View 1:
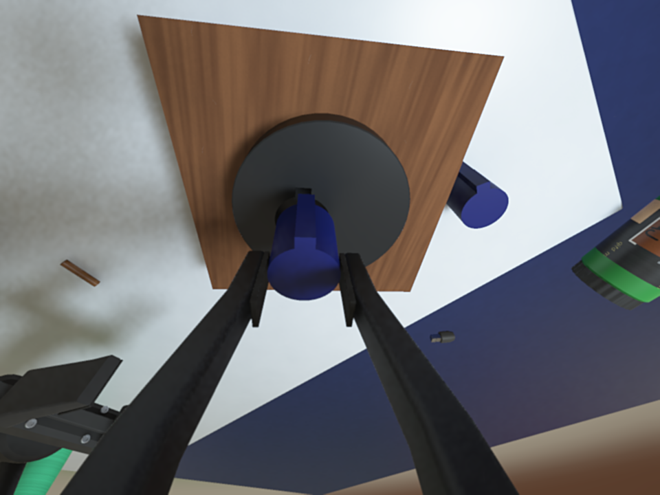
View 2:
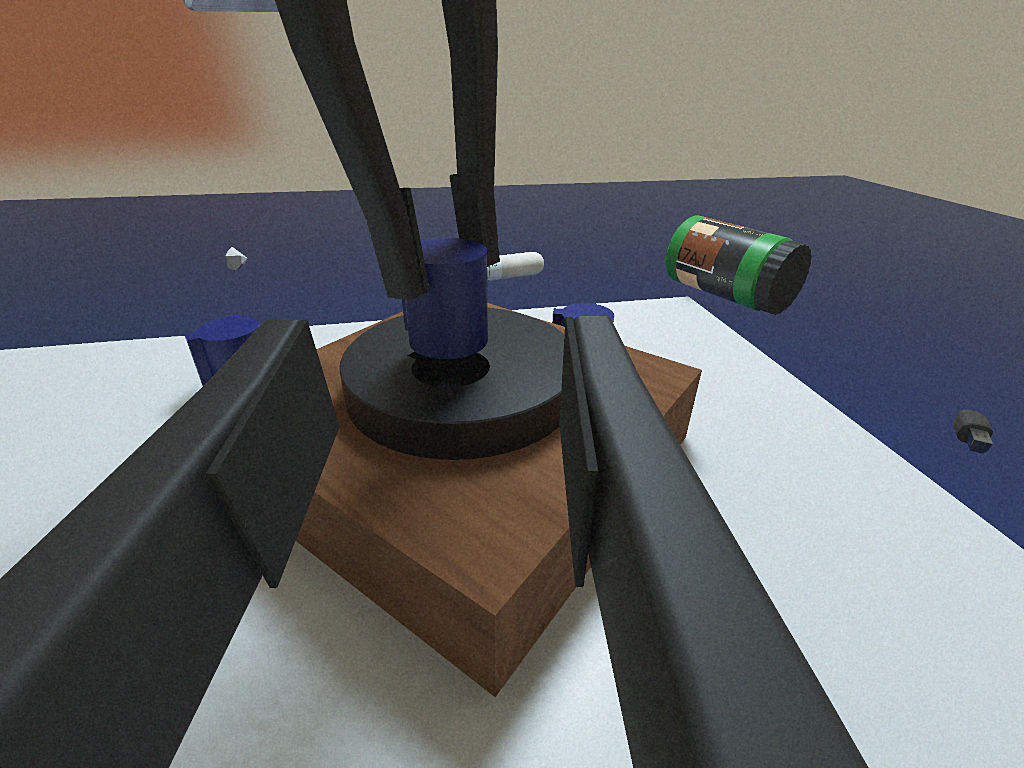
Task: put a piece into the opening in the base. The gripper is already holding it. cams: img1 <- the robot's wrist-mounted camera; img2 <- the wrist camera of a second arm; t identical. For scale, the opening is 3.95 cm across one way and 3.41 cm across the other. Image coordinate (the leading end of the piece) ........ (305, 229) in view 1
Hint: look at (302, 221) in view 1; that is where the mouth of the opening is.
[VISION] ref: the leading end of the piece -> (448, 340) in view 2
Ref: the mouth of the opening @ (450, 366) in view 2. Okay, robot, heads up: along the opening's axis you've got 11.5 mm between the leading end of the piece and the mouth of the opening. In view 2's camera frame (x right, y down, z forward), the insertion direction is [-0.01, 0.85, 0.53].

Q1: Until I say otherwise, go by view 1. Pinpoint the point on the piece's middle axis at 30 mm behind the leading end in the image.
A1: (304, 263)

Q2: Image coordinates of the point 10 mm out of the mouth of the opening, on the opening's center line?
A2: (302, 230)

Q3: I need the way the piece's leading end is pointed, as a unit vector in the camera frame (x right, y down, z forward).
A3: [-0.06, -0.61, 0.79]

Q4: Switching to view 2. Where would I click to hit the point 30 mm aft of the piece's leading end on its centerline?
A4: (445, 272)

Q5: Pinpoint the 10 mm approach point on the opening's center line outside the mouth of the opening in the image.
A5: (449, 346)

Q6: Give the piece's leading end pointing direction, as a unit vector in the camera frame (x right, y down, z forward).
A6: [-0.01, 0.85, 0.53]

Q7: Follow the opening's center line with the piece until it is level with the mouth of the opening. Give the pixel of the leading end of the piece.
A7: (450, 363)

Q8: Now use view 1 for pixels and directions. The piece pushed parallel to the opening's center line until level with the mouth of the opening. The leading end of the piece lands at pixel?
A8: (305, 218)

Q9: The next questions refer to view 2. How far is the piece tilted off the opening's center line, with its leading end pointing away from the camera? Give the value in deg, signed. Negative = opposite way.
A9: 0

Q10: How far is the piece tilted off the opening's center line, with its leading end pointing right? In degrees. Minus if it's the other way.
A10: 0

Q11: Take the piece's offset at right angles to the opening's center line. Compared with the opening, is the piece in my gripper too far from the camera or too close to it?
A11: It's too far from the camera.

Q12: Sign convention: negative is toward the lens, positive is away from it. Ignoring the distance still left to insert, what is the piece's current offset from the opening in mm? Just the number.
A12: 3
